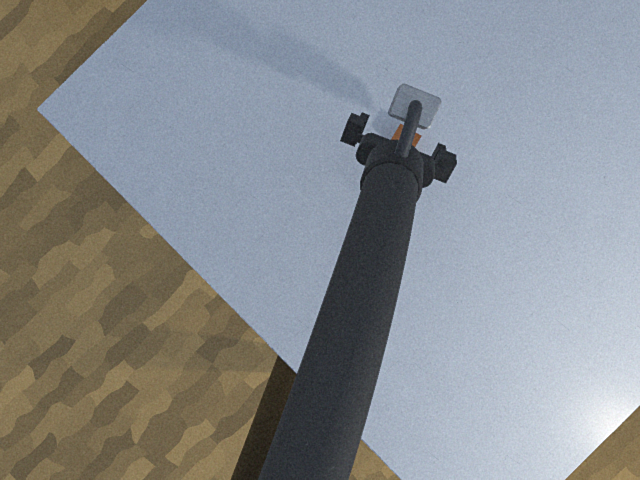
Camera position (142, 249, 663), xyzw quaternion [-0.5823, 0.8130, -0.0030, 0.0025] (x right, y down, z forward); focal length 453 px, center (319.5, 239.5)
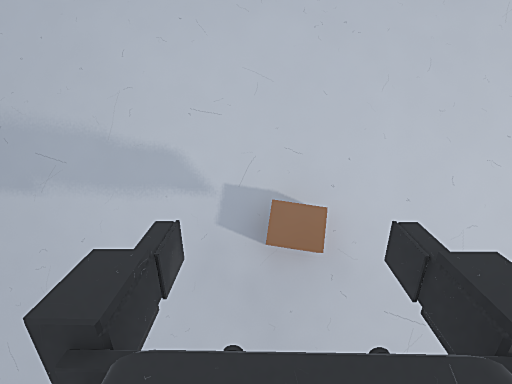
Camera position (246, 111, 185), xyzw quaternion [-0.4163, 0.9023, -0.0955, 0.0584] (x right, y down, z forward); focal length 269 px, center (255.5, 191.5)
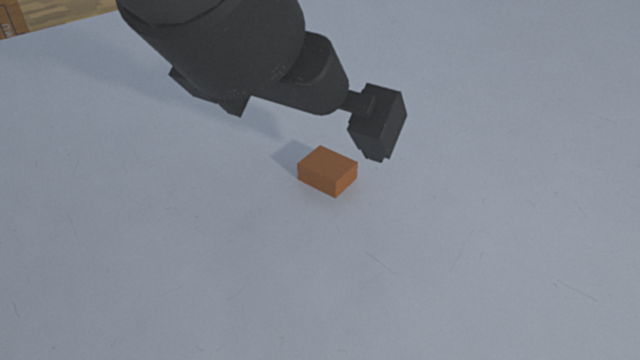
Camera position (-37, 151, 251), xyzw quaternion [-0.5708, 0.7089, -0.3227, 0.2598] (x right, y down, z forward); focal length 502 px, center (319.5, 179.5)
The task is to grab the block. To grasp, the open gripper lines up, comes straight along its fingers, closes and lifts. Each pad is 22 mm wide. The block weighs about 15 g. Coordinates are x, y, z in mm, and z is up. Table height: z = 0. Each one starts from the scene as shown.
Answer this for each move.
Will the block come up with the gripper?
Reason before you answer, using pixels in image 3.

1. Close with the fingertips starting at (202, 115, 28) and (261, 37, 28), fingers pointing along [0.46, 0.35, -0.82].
Open fingertips: (296, 194) and (382, 128)
Their height above the table: 28 mm
Way in: clear.
Between the pads: nothing. They close 8 mm short of it.
Answer: No

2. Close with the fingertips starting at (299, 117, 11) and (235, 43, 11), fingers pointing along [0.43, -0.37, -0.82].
Open fingertips: (273, 132) and (384, 168)
Their height above the table: 11 mm
Way in: clear.
The fingers overlap it by 14 mm from their tips.
Width at the pads: 35 mm
Once gripped, the pads press on it head-on.
Weight: about 15 g
Center of mass: (327, 170)
The pads can hold that.
Answer: Yes

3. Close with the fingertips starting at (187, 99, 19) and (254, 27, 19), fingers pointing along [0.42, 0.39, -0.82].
Open fingertips: (324, 216) and (397, 142)
Their height above the table: 19 mm
Way in: clear.
Between the pads: nothing. They close 11 mm short of it.
Answer: No
